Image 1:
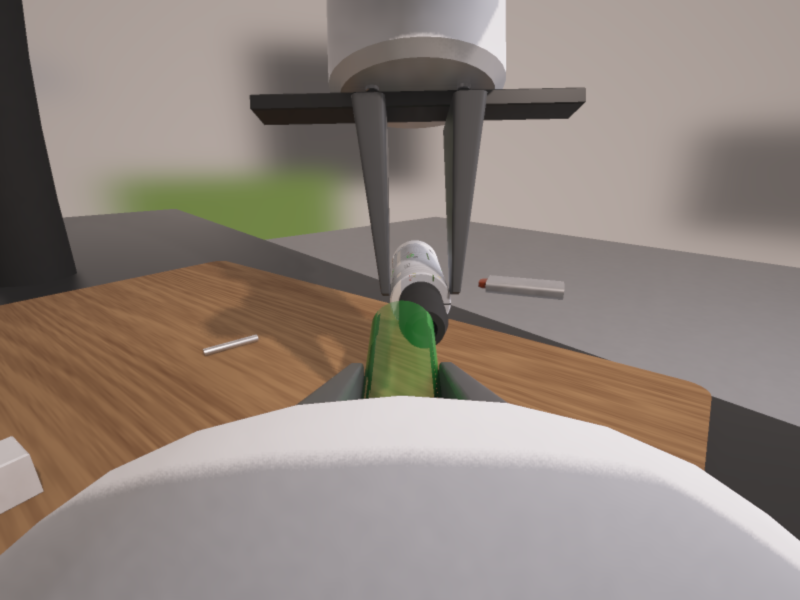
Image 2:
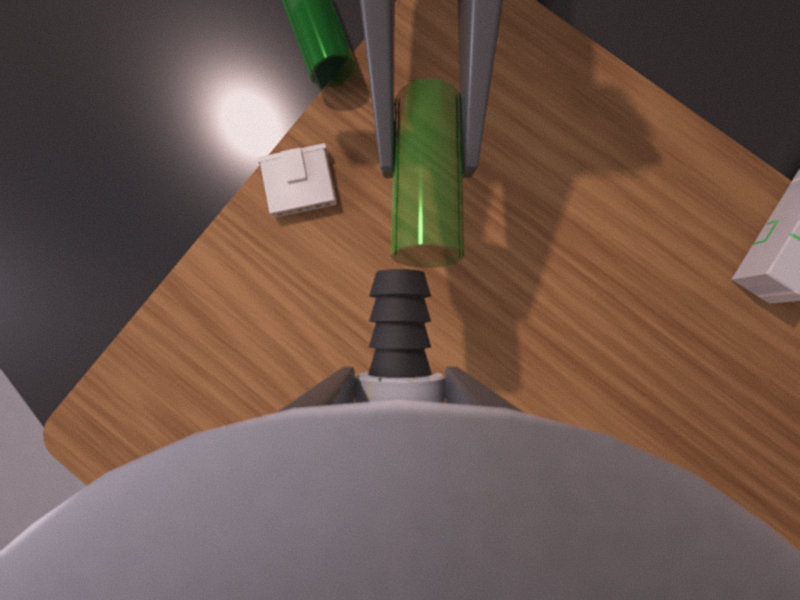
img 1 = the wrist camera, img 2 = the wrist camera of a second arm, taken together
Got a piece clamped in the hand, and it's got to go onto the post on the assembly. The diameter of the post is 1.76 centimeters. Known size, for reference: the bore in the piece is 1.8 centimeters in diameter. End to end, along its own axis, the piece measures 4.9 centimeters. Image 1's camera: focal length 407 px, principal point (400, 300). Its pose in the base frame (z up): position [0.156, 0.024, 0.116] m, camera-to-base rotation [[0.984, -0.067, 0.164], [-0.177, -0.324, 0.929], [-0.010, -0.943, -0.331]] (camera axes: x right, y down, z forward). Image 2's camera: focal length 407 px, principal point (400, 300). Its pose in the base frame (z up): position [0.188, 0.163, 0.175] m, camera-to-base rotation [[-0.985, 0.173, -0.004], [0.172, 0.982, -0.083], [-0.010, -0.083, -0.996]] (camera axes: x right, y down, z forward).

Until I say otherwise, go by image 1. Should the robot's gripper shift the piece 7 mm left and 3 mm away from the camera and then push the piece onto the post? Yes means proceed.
No. That move goes the wrong way. Tilt the piece's tail end 8.6° towards the camera, pivoting on its leading end. Move the piece 7 mm right and 3 mm away from the camera. Then slide it straight on.
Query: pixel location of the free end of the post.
(424, 330)
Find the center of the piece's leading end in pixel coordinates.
(402, 327)
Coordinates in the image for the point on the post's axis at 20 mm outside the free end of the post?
(428, 357)
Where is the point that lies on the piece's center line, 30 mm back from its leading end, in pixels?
(401, 388)
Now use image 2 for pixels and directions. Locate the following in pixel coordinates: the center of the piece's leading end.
(427, 257)
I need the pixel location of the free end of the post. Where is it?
(400, 272)
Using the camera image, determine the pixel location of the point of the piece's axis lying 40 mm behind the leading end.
(427, 129)
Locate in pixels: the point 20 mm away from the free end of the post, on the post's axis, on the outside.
(400, 203)
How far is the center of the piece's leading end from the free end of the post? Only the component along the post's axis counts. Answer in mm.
4 mm
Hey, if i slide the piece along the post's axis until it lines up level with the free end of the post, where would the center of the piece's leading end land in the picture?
(427, 271)
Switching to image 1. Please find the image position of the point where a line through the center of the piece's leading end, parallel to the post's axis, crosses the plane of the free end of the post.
(402, 323)
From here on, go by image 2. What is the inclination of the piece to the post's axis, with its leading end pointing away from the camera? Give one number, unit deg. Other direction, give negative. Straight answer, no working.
-8.7
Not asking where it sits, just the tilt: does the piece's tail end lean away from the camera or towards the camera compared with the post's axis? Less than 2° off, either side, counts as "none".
away
